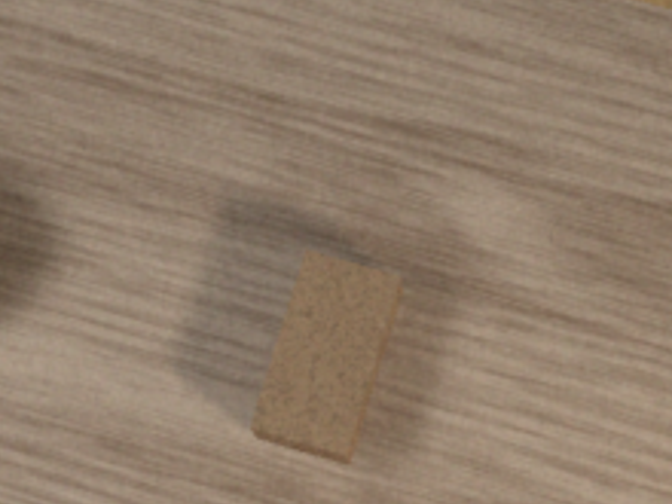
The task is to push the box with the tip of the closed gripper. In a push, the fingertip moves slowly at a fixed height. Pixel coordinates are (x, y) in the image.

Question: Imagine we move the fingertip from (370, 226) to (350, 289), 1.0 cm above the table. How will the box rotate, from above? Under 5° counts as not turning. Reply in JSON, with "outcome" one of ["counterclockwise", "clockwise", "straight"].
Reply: {"outcome": "straight"}
